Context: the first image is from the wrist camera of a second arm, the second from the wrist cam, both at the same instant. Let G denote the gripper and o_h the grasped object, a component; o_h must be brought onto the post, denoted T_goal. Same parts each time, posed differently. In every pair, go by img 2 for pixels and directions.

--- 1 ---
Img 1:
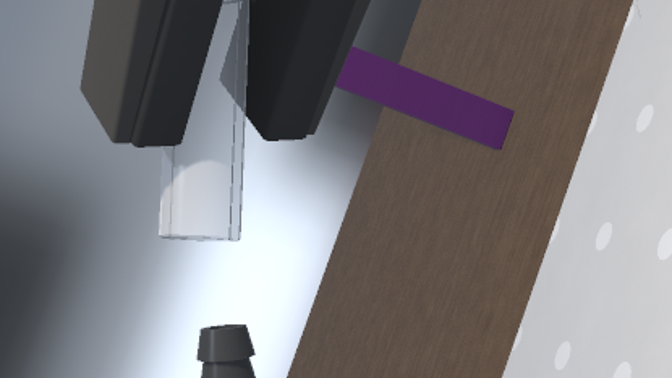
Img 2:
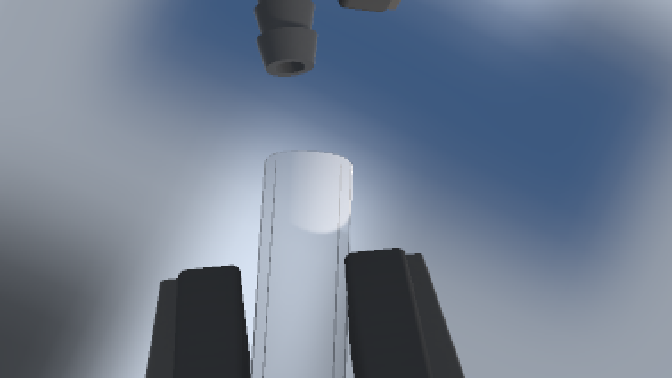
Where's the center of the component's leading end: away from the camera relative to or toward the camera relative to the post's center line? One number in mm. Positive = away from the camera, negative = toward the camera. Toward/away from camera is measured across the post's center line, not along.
2
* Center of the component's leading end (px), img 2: [308, 162]
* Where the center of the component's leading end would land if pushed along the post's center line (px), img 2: [299, 72]
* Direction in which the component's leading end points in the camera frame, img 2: [0.03, -0.91, 0.42]

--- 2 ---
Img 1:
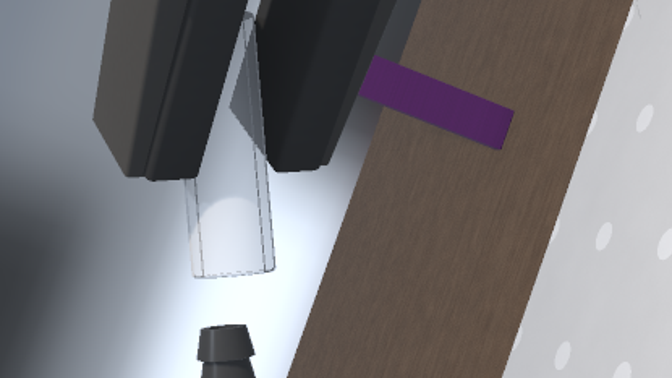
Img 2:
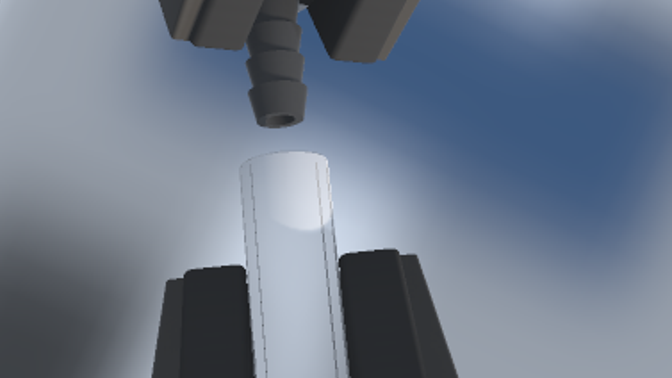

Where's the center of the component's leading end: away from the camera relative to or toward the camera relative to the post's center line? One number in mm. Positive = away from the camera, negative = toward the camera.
-4
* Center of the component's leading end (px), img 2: [283, 163]
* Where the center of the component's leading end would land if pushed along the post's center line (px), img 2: [278, 109]
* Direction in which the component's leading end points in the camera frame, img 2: [-0.11, -0.91, 0.41]

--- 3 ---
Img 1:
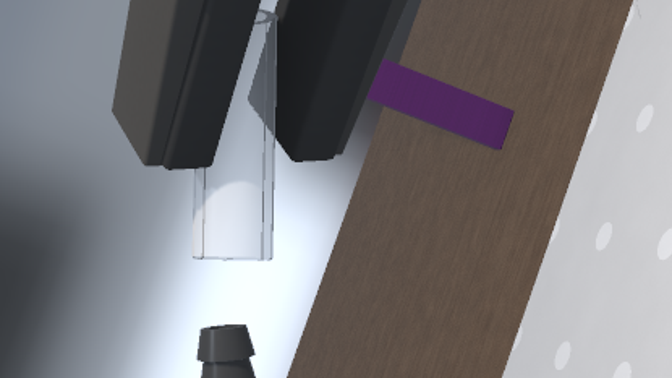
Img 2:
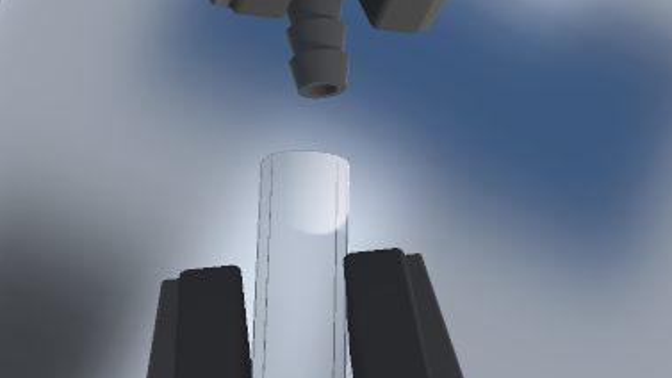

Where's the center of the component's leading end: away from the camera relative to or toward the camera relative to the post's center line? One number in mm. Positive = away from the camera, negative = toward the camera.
1
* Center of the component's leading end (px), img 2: [305, 162]
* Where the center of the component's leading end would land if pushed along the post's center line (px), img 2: [298, 96]
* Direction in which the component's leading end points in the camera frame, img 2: [0.01, -0.91, 0.41]

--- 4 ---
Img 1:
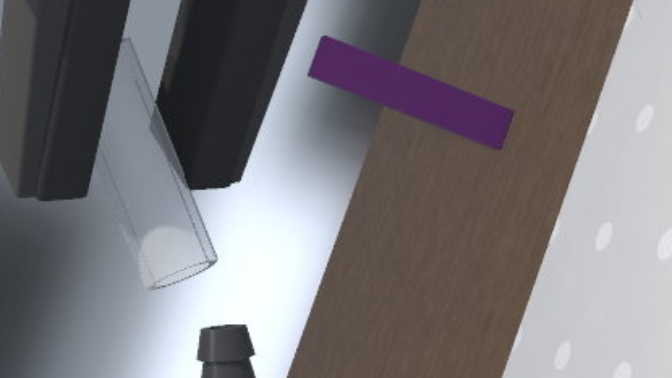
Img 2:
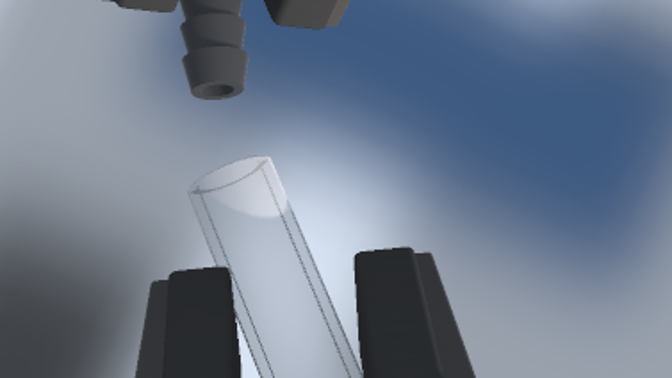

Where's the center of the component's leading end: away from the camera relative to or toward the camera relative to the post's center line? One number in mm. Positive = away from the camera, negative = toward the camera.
12
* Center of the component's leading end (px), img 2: [228, 174]
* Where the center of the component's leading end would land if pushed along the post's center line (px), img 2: [225, 120]
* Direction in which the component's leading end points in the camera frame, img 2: [-0.41, -0.85, 0.33]
